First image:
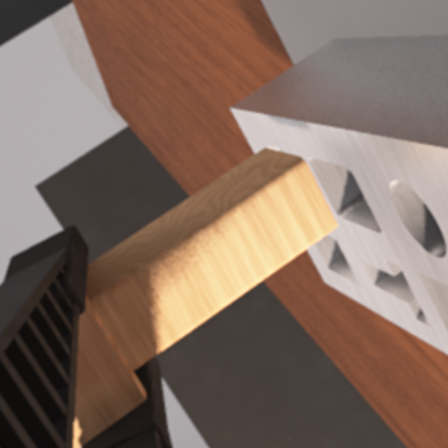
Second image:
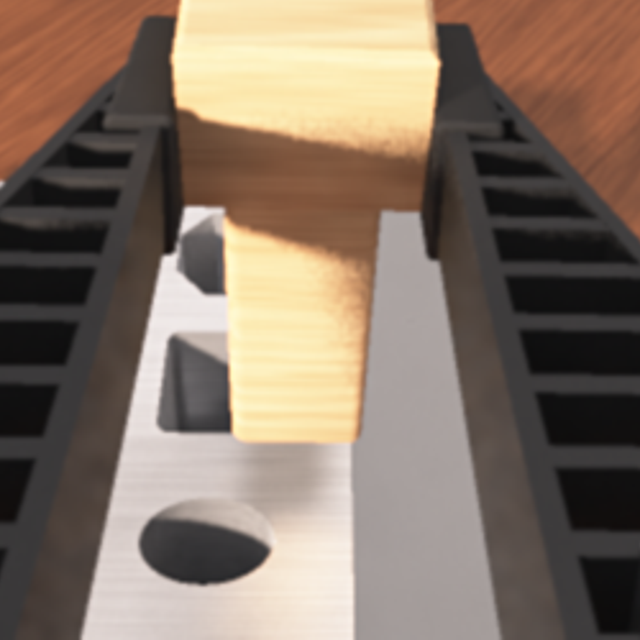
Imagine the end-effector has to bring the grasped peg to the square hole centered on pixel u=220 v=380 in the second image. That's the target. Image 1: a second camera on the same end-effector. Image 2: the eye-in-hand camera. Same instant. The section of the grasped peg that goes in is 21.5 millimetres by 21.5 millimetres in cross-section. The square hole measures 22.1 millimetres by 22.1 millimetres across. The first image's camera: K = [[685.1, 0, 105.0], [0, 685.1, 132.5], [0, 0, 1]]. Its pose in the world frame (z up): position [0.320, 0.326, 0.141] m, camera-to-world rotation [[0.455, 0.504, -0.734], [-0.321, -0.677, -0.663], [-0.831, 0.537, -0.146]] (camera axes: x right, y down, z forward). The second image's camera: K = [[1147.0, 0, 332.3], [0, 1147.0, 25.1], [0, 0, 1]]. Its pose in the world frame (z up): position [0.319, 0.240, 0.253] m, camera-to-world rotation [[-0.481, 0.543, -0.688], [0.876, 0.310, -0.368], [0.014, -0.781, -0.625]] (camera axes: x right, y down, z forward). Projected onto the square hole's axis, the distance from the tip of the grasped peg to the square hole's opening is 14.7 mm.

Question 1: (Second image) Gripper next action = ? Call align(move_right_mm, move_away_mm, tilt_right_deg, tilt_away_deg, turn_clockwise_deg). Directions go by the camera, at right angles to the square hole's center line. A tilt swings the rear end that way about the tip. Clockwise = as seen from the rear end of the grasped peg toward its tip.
align(-14.0, 12.0, -1, 1, 0)

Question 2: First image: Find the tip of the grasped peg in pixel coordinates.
[299, 186]

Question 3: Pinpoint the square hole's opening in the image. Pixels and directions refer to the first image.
[343, 194]

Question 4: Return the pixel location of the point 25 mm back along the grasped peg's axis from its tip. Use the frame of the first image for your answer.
[222, 238]

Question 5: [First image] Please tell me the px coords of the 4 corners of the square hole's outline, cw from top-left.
[306, 156], [350, 168], [384, 235], [337, 216]

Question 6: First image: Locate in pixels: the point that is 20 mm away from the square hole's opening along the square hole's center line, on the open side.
[287, 233]

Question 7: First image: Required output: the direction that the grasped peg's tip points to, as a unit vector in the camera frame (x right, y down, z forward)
[0.83, -0.52, 0.17]

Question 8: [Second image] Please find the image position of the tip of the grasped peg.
[298, 384]

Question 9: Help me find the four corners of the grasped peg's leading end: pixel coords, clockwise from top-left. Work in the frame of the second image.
[239, 330], [359, 333], [361, 442], [232, 440]

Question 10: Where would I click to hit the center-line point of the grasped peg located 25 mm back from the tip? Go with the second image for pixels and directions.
[300, 295]

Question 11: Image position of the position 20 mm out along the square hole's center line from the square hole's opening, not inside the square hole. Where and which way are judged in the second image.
[214, 314]

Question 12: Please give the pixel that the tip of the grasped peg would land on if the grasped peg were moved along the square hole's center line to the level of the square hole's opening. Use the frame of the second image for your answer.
[298, 432]

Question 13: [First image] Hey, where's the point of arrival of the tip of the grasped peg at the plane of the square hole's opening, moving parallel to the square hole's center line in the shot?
[342, 155]
